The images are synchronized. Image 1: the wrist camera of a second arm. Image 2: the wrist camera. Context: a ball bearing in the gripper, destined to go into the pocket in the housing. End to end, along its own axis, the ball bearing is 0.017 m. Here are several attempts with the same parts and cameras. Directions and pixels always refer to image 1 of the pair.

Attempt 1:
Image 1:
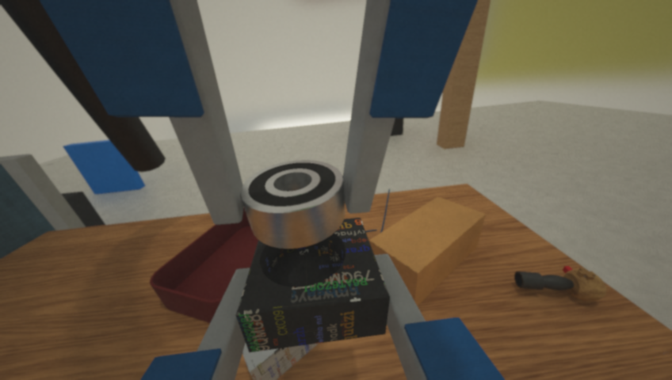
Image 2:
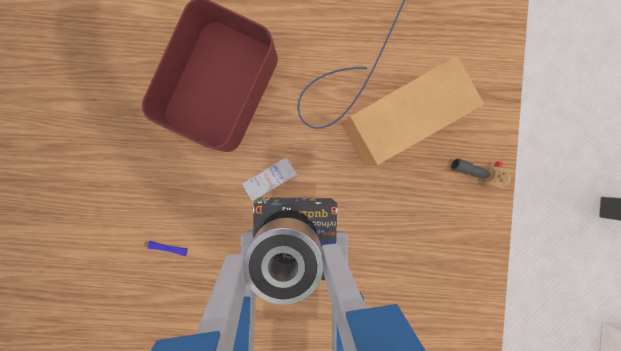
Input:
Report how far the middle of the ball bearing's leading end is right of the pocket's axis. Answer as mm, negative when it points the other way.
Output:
0.0

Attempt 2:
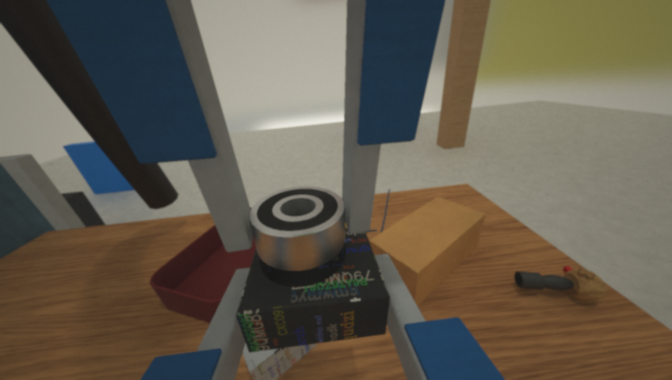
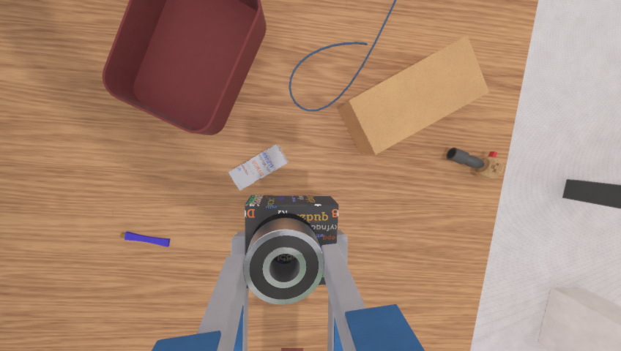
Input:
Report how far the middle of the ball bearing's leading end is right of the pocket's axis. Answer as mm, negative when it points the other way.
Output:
0.0

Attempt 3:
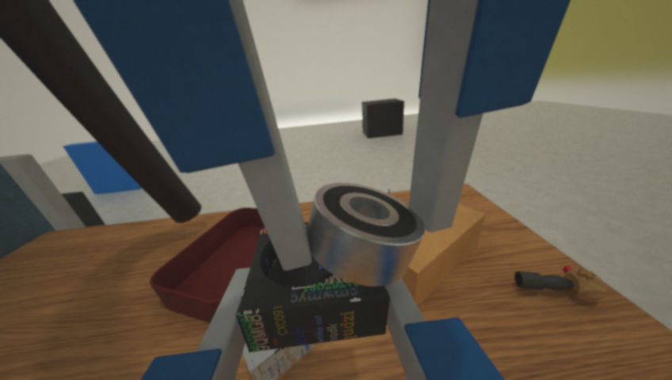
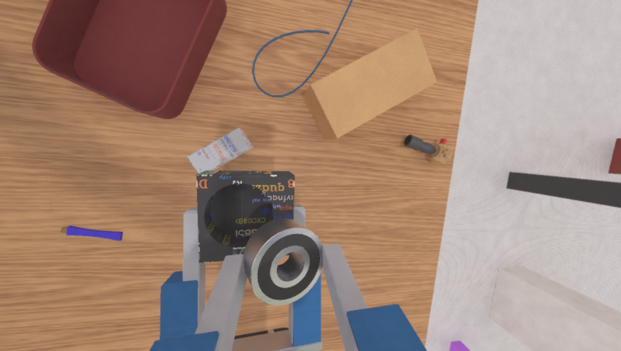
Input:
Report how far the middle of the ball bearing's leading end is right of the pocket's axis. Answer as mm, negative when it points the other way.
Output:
24.1

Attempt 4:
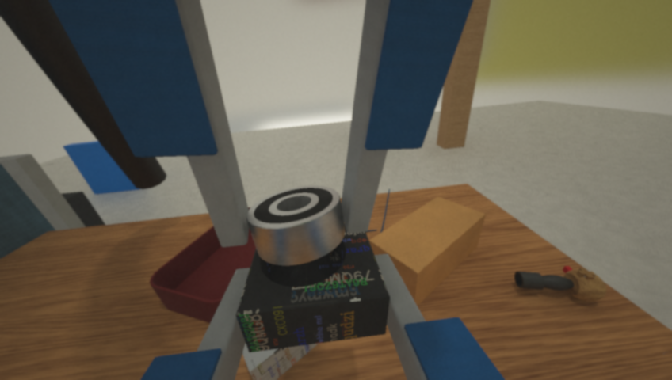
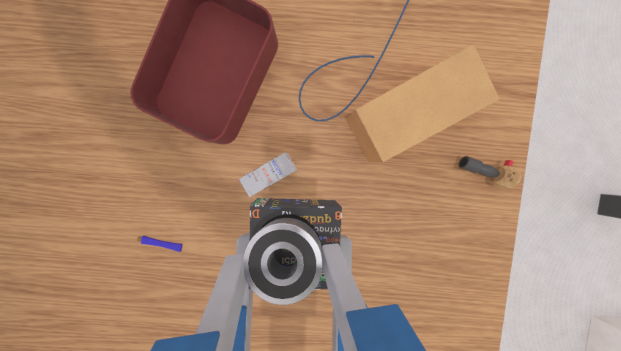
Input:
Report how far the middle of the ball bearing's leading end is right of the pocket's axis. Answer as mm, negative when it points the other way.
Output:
0.1

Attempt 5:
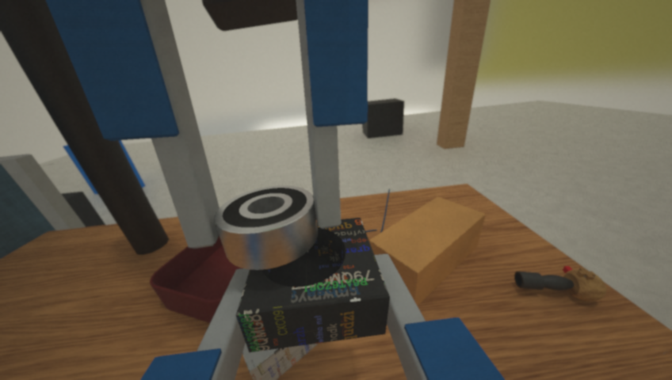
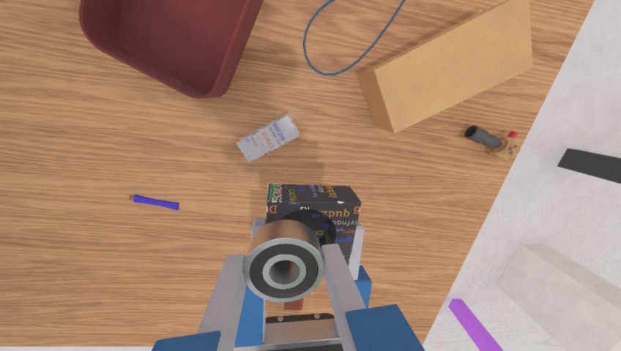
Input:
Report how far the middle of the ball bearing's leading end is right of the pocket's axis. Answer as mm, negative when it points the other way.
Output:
-13.0

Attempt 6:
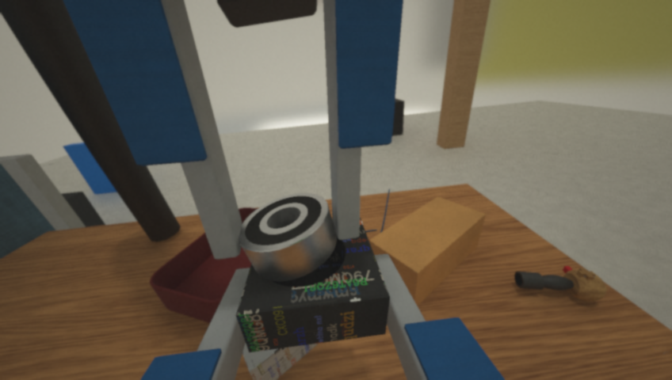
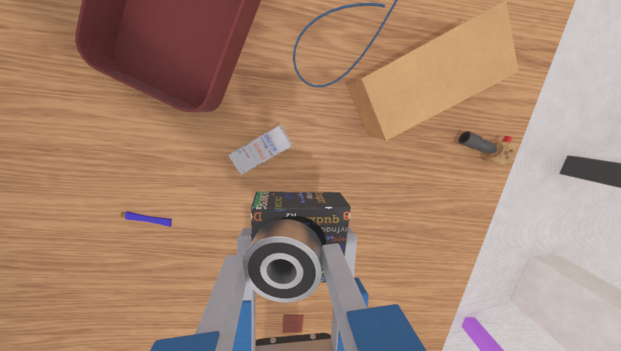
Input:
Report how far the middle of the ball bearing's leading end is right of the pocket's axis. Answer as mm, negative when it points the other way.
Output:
-3.5
